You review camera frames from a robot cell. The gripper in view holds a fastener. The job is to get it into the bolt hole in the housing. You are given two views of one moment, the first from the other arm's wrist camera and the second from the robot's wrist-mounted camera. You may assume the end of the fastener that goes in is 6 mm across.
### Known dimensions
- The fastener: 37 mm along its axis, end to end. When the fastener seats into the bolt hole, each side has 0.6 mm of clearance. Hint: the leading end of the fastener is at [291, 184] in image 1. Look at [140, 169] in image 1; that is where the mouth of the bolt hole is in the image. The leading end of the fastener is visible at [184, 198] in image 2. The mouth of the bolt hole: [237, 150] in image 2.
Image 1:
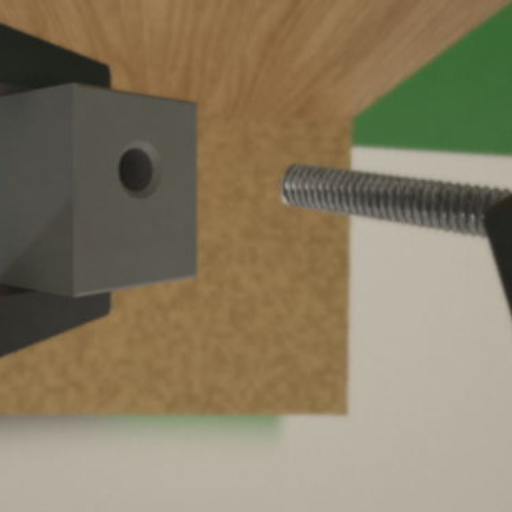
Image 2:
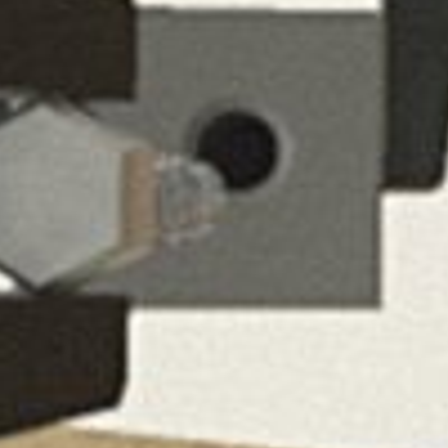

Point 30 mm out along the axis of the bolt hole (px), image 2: [217, 139]
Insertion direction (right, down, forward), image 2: [-0.12, -0.02, 0.99]
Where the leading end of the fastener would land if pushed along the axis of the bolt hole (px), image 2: [207, 199]
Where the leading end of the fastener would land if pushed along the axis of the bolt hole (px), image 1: [159, 185]
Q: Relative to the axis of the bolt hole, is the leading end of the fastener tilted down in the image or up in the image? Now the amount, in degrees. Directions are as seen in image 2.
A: 0 deg
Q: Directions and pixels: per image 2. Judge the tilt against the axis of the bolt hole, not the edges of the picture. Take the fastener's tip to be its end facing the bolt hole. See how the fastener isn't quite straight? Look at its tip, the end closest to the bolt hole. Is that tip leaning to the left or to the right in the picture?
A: Right
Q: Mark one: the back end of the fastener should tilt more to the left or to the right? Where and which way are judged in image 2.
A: right
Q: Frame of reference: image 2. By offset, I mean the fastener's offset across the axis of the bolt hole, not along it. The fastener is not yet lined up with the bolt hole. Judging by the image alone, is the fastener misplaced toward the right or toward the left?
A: Toward the left
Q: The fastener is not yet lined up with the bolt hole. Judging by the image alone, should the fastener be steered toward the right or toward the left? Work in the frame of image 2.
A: Toward the right
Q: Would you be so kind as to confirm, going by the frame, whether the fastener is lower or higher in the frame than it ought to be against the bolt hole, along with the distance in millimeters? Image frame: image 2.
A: Lower, 4.1 mm
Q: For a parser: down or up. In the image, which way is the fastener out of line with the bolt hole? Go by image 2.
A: down
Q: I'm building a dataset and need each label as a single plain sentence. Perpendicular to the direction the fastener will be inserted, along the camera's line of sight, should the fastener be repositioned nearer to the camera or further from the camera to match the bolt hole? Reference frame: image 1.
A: It should be repositioned nearer to the camera.
